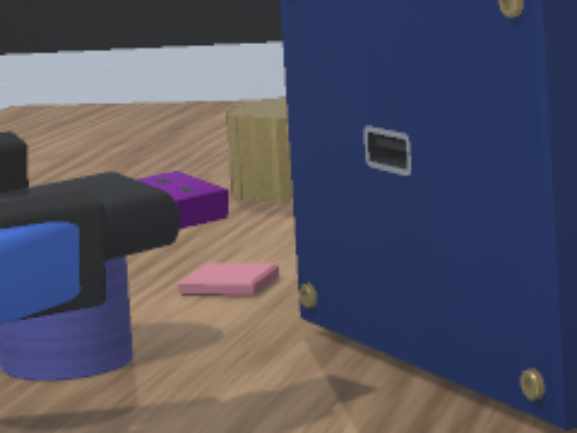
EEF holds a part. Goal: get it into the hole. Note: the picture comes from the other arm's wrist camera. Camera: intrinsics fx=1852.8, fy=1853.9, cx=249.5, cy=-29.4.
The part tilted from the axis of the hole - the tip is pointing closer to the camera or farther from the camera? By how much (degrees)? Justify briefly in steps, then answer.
If it were straight, the part would be seen about 66° from end-on
It's seen about 50° from end-on
Its back end leans 66 - 50 = 16° closer to the camera, so its tip points farther from the camera
Answer: 16° farther
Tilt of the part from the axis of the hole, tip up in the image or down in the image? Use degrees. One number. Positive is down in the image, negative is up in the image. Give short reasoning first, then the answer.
Tip at [202, 194]
10 mm back along its center line: [151, 205]
If it were straight, that would be at [140, 203]
The difference has a component of 3.3 px down in the image
At about 6.86 px/mm, that's 3.3 / 6.86 = 0.5 mm
Its back end leans asin(0.5 / 10) = 3° that way, so its tip points up in the image
Answer: -3
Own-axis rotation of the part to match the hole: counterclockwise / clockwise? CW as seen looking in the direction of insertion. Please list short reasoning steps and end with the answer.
Across its tip, its midline runs from [201, 208] to [203, 179]
Matched to the hole, that would run from [203, 208] to [201, 179]
So it's rolled about 9° clockwise
Answer: Counterclockwise
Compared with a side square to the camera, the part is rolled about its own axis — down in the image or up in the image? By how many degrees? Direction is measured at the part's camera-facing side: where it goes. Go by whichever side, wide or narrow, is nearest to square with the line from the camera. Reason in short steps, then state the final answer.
Across its tip, its midline runs from [201, 208] to [203, 179]
Square to the camera, that would run from [205, 208] to [199, 179]
So it's rolled about 23° down in the image
Answer: 23° down
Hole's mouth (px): [387, 150]
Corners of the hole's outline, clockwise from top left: [367, 131], [406, 139], [408, 170], [368, 160]
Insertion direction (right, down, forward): [0.90, -0.09, 0.44]
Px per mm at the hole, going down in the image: 6.4
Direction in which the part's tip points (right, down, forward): [0.73, -0.08, 0.68]
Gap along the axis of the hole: 32.3 mm
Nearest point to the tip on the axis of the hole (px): [200, 177]
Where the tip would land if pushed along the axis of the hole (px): [388, 165]
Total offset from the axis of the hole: 2.4 mm
